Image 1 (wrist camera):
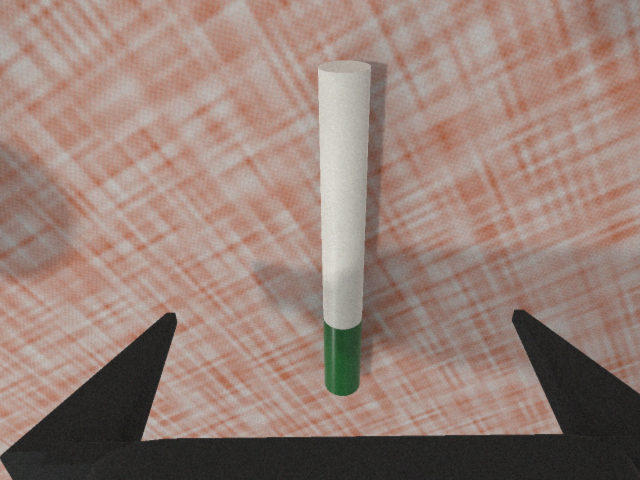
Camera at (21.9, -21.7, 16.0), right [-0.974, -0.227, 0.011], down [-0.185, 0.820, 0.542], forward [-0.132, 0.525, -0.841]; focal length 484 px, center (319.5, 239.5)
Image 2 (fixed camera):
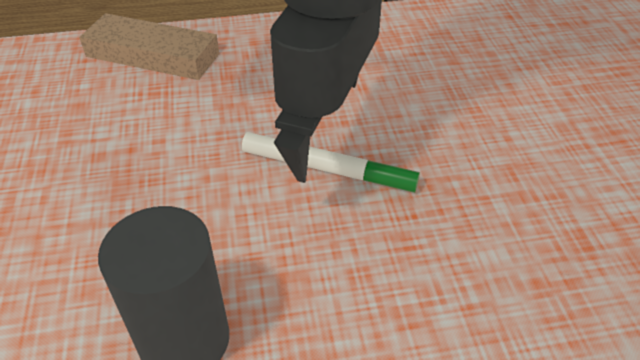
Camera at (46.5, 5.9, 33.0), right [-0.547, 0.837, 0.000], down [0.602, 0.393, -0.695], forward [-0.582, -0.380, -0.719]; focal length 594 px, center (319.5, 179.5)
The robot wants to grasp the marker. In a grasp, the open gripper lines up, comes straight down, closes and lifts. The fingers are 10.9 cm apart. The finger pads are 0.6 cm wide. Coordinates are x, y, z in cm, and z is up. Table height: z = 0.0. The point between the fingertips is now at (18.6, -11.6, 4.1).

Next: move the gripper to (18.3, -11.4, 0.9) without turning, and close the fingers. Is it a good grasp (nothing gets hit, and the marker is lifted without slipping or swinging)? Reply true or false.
true
